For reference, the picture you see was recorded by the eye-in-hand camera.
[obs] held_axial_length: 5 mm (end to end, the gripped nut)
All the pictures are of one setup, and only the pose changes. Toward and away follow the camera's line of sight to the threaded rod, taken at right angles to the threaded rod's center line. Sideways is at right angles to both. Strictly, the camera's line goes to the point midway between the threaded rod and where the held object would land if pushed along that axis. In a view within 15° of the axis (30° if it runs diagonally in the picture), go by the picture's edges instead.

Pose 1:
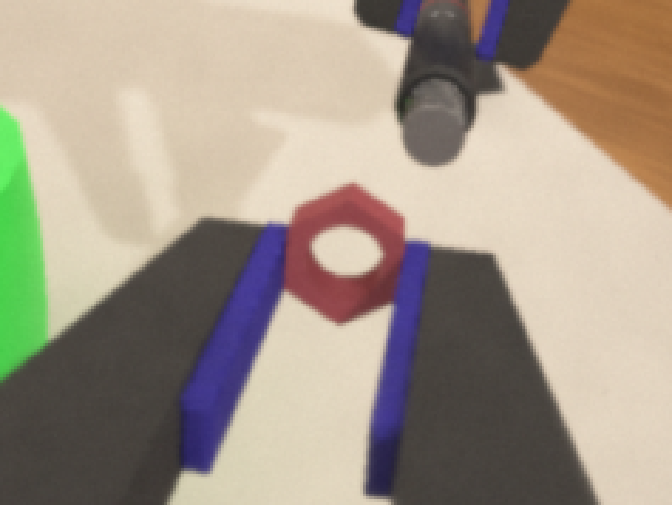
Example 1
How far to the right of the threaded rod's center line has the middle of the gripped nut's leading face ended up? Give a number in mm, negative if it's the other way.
-5.6
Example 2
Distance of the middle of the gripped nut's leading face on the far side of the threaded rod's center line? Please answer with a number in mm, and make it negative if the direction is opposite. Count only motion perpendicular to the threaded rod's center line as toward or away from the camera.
9.6
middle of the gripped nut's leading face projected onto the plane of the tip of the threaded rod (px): (353, 223)
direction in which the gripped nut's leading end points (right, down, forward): [0.01, -0.19, 0.98]

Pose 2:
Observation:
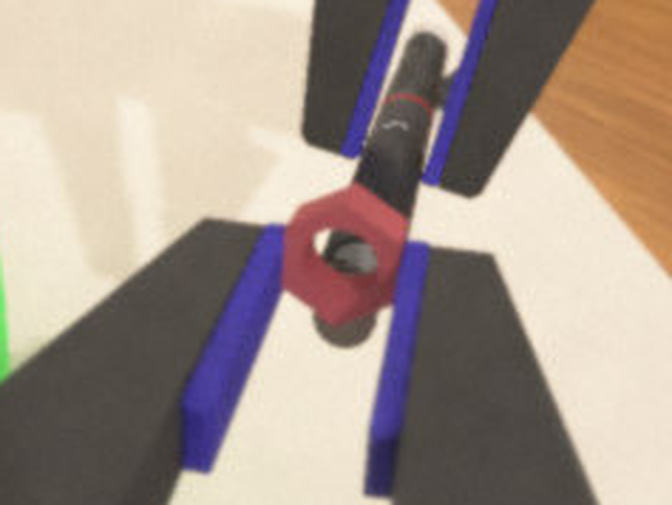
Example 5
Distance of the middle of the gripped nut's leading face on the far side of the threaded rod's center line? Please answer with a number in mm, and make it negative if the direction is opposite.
-8.1
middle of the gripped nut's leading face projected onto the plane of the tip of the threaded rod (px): (353, 236)
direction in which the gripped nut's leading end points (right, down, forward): [0.15, -0.22, 0.96]

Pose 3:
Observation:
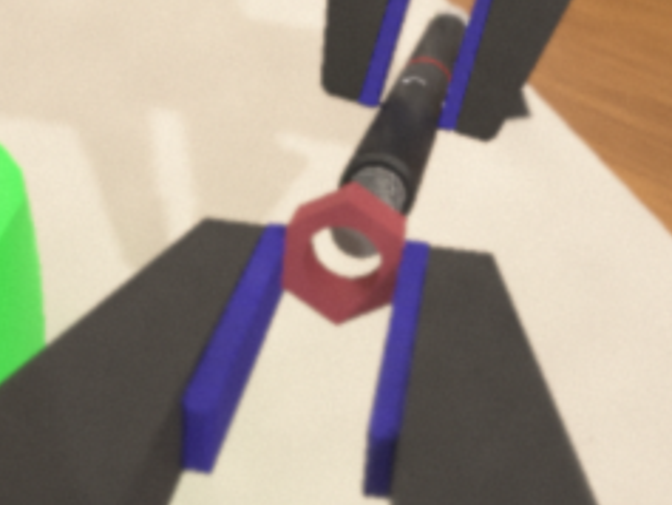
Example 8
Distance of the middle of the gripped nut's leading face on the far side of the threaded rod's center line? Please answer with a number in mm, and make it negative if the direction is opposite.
-1.4
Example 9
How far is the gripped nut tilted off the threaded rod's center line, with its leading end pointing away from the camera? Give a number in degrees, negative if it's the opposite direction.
1
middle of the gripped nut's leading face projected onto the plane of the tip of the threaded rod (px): (361, 216)
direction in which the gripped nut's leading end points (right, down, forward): [0.09, -0.19, 0.98]

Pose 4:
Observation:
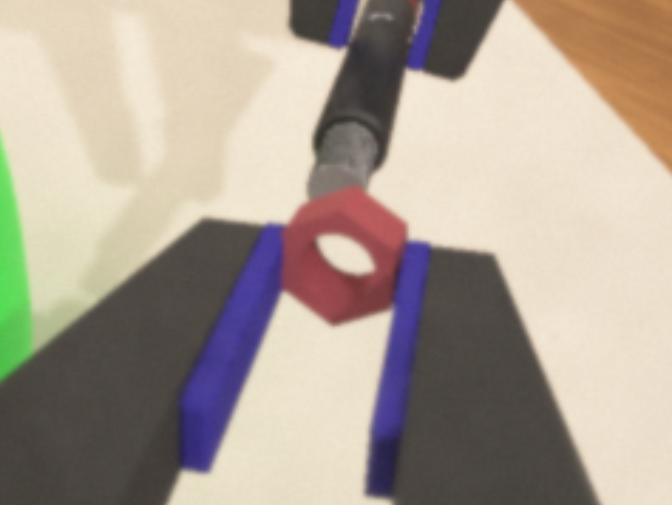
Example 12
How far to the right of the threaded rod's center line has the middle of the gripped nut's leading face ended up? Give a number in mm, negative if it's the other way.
2.7
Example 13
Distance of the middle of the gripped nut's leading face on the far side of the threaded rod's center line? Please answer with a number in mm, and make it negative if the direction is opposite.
-1.0
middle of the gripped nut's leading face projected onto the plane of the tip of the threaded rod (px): (365, 190)
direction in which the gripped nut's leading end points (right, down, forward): [0.22, -0.31, 0.92]

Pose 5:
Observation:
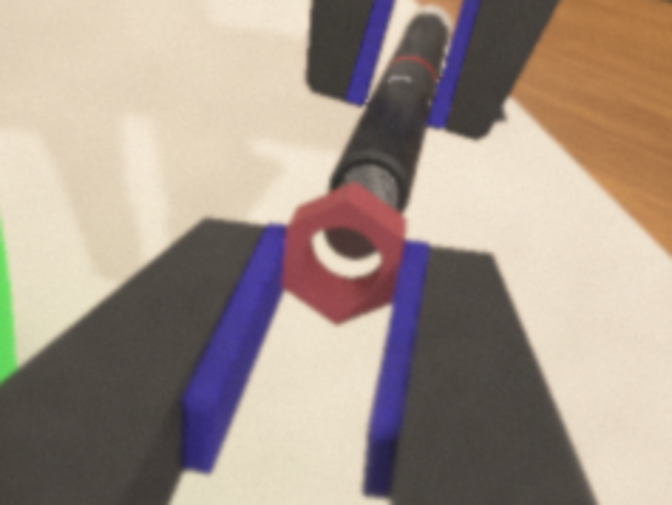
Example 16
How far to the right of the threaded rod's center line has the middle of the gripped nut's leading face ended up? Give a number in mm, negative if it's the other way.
0.0
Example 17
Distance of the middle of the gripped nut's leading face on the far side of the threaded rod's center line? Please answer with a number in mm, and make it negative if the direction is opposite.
0.2
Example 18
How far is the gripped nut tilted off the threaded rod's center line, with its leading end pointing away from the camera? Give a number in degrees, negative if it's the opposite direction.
0
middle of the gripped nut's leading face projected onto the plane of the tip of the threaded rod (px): (353, 232)
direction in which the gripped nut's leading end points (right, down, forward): [0.09, -0.19, 0.98]

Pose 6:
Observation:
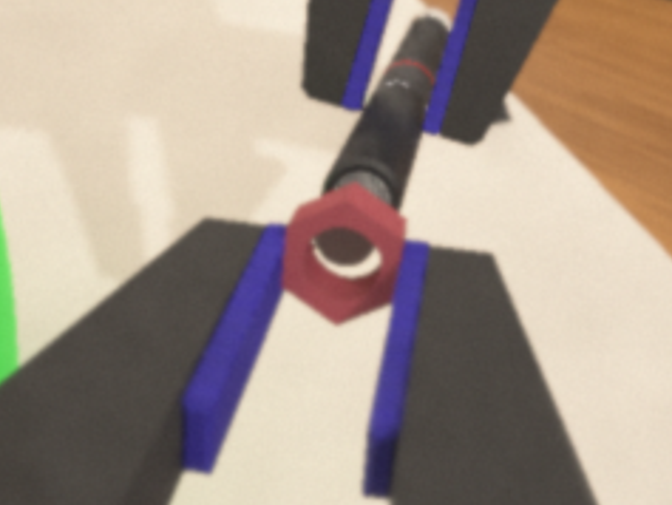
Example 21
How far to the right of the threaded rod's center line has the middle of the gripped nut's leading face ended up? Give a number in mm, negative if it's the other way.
0.6
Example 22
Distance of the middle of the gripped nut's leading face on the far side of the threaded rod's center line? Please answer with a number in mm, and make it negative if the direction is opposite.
-1.1
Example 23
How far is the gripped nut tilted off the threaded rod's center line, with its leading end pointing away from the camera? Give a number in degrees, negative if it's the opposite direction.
0
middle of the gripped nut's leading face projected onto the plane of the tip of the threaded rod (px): (354, 229)
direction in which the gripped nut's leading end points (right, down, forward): [0.09, -0.19, 0.98]

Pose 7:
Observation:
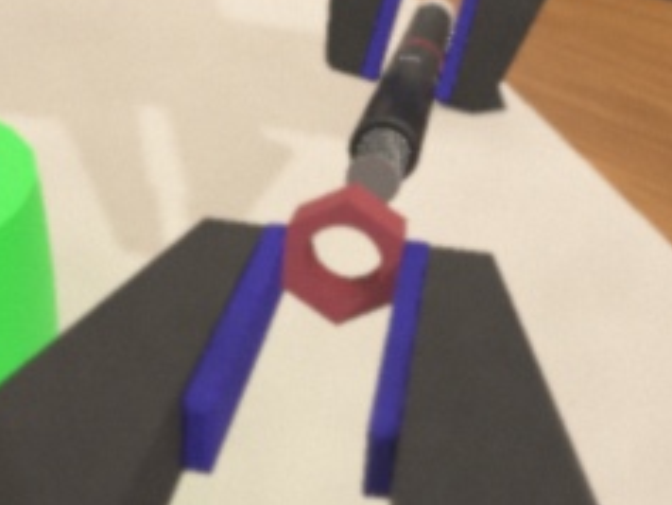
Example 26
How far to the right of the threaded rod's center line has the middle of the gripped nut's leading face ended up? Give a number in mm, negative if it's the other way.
0.0
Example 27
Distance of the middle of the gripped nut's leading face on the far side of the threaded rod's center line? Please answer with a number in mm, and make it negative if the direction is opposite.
0.0
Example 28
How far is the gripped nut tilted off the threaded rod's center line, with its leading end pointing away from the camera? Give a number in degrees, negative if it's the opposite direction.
0
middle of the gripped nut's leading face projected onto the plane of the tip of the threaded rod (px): (372, 181)
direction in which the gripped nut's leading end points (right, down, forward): [0.09, -0.19, 0.98]

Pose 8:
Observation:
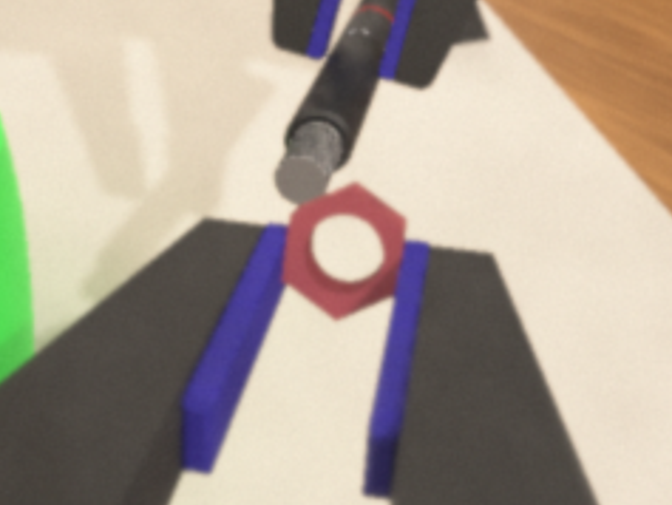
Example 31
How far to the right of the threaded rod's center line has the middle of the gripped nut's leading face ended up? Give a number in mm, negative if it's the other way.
6.6
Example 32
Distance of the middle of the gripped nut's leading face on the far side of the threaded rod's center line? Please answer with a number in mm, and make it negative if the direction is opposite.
-5.5
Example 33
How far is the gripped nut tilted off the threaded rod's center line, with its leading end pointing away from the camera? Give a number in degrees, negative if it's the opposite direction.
17
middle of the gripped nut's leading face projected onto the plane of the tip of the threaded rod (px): (375, 160)
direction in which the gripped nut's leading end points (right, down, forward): [0.05, 0.01, 1.00]
